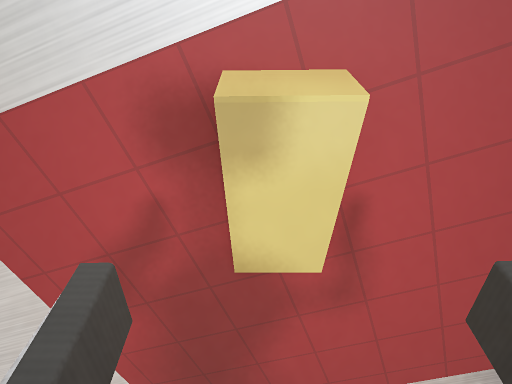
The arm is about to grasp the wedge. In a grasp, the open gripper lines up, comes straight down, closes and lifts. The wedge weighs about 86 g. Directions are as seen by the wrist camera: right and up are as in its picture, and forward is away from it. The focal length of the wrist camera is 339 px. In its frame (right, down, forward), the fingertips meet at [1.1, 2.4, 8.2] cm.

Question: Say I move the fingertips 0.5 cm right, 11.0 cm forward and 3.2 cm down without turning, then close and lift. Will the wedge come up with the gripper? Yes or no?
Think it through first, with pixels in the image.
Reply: Open fingertips: [207, 293] and [358, 292]
Their height above the table: 0.7 cm
Way in: clear.
Between the pads: nothing. They close 1.7 cm to the side of it.
Answer: No
